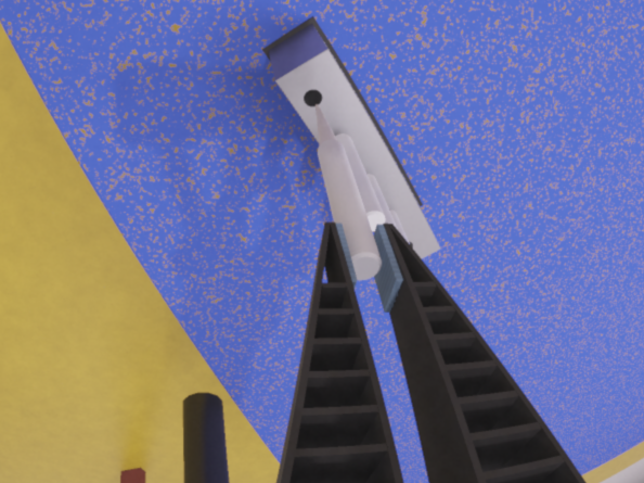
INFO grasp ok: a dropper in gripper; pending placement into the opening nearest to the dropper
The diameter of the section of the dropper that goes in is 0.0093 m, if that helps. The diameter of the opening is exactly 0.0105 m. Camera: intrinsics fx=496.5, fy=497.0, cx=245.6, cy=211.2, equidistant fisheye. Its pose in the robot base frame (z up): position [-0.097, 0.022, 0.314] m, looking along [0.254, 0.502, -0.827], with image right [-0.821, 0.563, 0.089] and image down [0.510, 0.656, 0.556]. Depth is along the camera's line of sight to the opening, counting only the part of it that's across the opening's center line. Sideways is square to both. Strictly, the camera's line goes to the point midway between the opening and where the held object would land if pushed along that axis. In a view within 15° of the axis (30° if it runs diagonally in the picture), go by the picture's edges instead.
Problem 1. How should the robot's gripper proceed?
Shift the dropper 0.5 mm left and 1.1 mm farther from the camera. Then guide it straight in.

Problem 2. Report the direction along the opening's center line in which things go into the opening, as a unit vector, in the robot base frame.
[-0.07, 0.00, -1.00]

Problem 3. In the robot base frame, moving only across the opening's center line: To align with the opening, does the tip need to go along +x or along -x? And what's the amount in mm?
+x, 0.7 mm

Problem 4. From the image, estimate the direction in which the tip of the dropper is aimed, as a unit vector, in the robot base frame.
[-0.09, 0.03, -1.00]
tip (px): [317, 106]
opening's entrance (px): [312, 98]
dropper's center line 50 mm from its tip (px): [331, 152]
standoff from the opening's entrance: 13.3 mm
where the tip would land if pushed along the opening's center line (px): [313, 96]
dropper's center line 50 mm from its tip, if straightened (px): [334, 153]
